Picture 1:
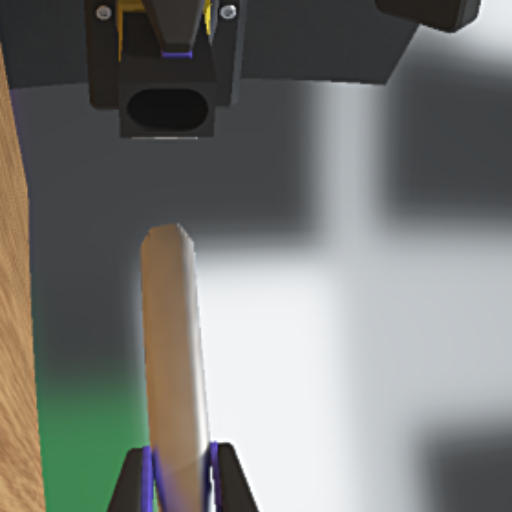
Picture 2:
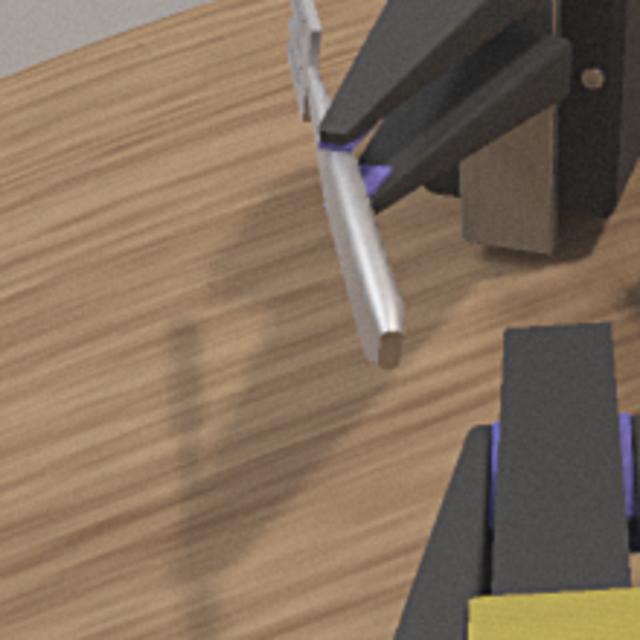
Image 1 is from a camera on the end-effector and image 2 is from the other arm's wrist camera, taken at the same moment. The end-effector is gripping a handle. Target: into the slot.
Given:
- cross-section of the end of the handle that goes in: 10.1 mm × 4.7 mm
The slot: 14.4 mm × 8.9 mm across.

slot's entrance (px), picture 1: (167, 110)
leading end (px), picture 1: (165, 229)
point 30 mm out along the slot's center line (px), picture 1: (172, 212)
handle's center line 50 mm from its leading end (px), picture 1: (184, 497)
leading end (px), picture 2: (390, 350)
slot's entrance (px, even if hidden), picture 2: (563, 385)
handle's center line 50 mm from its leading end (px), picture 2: (333, 158)
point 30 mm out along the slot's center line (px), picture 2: (561, 238)
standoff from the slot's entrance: 9 mm
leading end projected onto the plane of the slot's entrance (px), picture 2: (381, 398)
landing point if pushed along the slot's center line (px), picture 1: (164, 201)
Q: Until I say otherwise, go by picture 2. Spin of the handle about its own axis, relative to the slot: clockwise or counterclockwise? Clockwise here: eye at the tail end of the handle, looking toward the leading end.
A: counterclockwise
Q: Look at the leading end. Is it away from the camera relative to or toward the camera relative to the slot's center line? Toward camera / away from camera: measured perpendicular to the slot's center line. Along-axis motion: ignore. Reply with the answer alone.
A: away
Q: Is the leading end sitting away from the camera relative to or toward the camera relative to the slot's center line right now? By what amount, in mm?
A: away, 4 mm
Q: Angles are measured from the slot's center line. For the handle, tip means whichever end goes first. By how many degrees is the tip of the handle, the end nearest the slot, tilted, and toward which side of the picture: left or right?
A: 18° to the right
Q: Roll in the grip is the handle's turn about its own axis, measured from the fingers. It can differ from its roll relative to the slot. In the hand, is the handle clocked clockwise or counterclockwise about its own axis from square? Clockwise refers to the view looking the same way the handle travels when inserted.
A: counterclockwise
